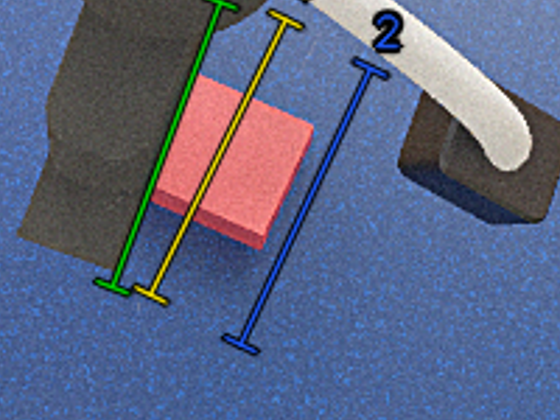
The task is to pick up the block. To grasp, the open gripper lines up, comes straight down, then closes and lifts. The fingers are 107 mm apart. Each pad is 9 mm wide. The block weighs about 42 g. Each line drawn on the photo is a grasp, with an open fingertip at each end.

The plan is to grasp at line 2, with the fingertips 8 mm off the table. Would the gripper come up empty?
Yes.
